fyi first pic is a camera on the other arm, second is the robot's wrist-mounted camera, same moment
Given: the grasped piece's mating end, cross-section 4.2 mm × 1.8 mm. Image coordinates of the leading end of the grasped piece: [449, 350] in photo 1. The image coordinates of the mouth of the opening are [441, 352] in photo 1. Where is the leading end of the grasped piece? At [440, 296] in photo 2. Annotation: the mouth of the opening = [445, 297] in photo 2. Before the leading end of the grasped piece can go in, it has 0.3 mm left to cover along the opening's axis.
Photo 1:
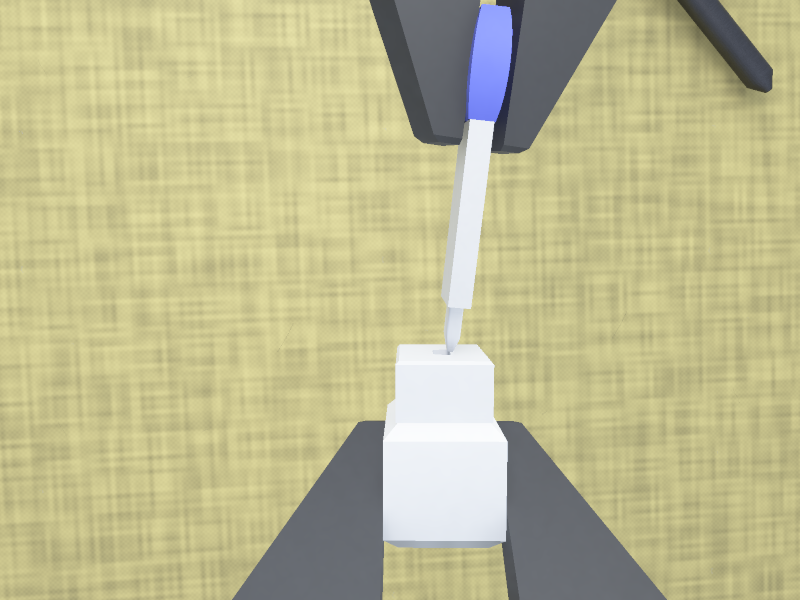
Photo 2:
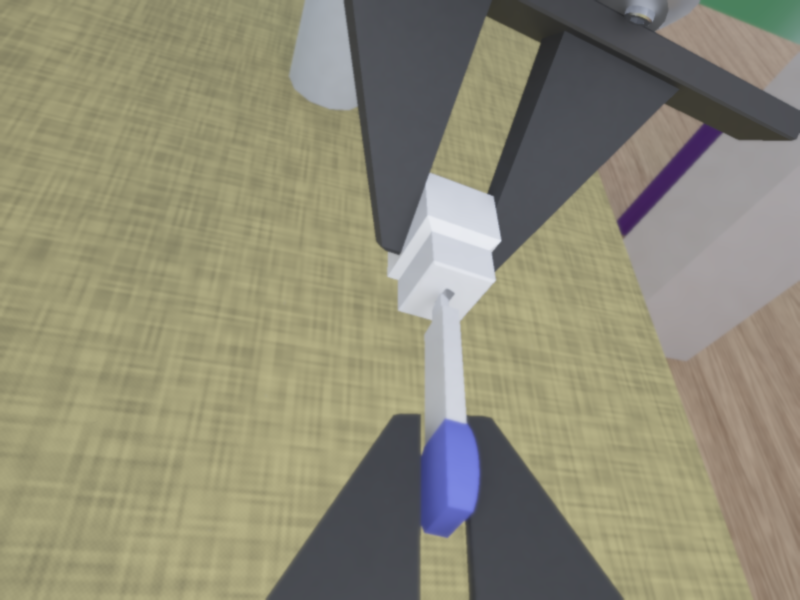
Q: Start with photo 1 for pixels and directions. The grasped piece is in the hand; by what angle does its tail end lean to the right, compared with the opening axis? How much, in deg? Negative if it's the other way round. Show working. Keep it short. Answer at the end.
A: Tip at [449, 350]
30 mm back along its center line: [476, 121]
If it were straight, that would be at [451, 125]
The difference has a component of 25.0 px to the right
At about 7.78 px/mm, that's 25.0 / 7.78 = 3.2 mm
Its tail end leans asin(3.2 / 30) = 6° that way, so its tip points to the left
Answer: +6
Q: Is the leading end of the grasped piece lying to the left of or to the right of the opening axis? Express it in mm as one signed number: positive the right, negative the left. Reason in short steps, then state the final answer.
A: Tip at [449, 350], opening at [441, 352]
Gap along the axis ≈ 0.3 mm
Pushed straight in, it lands at [449, 352]
Its miss has a component of 8.2 px to the right
Scale that way ≈ 7.36 px/mm
Offset = 8.2 / 7.36 = 1.1 mm
Answer: +1.1
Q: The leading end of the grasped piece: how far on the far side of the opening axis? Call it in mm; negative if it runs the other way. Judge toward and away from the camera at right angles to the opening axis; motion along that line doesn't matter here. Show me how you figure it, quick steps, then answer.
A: Photo 1: tip at [449, 350], opening at [441, 352]
Photo 2: tip at [440, 296], opening at [445, 297]
Let g be the gap along the axis, d the offset away from photo 1's camera, and s the offset to the right in photo 1
s ≈ 1.1 mm
In photo 1 it looks 0.3 mm out along the axis: 0.99 g + 0.16 d = 0.3
In photo 2 it looks -0.9 mm across the axis (right is positive): -0.57 d - 0.82 s = -0.9
Solving: g = 0.3 mm, d = 0.0 mm
Answer: 0.0
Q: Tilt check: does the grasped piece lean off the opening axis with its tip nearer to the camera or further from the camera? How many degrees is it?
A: Further, 6 degrees
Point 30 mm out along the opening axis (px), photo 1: [442, 128]
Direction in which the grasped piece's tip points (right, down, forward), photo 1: [-0.10, 0.98, 0.19]
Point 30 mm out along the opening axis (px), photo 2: [457, 453]
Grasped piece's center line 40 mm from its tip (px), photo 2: [447, 503]
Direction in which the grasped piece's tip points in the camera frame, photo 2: [0.03, -0.66, 0.75]
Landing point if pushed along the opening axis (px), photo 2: [440, 295]
